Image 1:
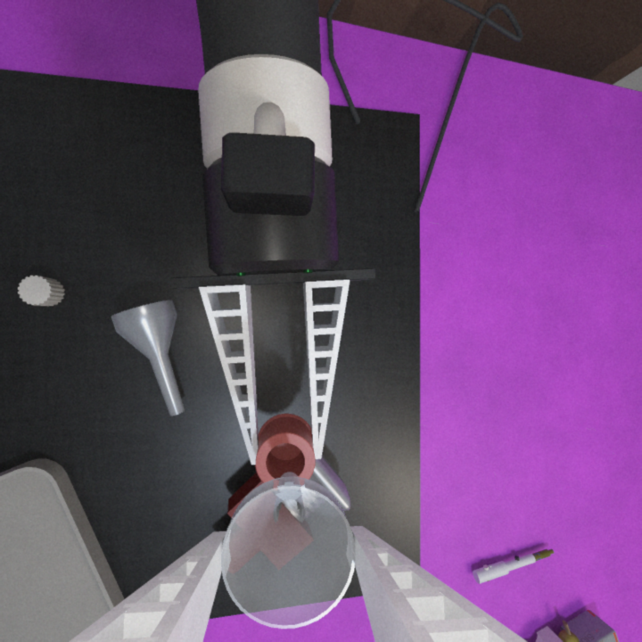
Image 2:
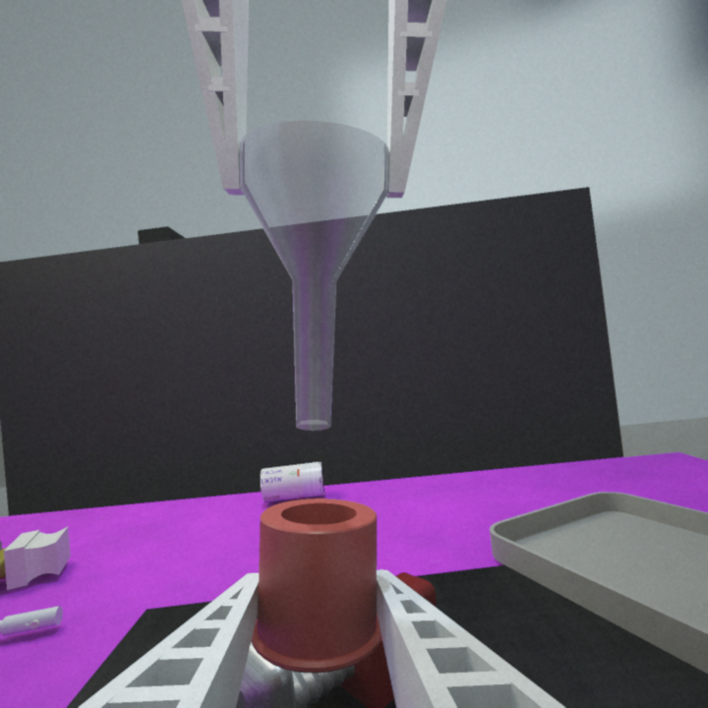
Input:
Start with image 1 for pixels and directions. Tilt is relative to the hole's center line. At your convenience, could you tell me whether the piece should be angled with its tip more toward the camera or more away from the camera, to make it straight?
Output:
Toward
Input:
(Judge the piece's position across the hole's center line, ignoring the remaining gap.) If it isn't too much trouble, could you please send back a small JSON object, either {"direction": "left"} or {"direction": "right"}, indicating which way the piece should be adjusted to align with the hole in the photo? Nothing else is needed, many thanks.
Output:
{"direction": "left"}
